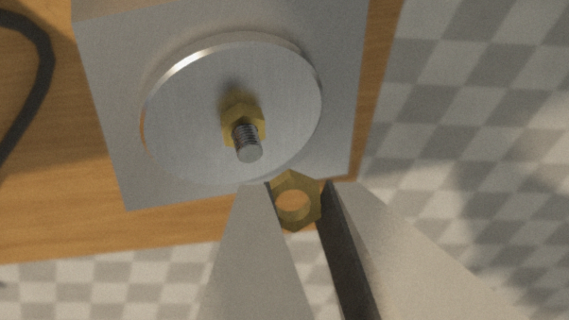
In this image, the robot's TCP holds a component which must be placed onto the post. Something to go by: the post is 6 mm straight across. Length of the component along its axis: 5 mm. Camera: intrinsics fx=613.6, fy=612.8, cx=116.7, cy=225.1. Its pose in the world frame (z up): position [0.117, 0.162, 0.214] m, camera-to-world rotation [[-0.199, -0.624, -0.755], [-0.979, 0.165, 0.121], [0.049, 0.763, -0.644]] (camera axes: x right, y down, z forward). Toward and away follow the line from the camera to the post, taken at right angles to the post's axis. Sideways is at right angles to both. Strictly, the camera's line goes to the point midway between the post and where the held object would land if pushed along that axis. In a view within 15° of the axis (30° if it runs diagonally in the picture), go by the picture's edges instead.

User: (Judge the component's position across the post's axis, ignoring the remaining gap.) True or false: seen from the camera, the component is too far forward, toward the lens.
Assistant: True
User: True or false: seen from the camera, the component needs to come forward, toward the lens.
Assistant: False
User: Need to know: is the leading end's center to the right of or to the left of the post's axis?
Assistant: right
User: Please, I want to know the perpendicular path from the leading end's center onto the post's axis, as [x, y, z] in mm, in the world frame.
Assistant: [-10.6, 3.5, 0.0]
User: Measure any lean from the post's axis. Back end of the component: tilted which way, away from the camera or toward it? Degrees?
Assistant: Toward the camera, 29°
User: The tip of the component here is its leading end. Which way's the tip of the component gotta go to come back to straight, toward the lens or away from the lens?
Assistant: Toward
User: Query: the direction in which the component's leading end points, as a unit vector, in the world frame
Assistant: [-0.46, -0.13, -0.88]
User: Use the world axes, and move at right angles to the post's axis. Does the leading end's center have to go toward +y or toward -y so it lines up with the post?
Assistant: +y
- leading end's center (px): x=290, y=195
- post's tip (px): x=250, y=154
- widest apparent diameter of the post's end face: 26 px
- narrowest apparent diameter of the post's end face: 18 px
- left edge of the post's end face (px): x=237, y=158
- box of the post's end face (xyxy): [237, 145, 263, 163]
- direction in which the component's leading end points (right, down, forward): [0.17, -0.40, 0.90]
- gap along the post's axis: 23 mm
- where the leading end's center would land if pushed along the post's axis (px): x=265, y=116
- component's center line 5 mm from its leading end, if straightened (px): x=296, y=215
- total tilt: 29°
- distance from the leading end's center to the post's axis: 11 mm
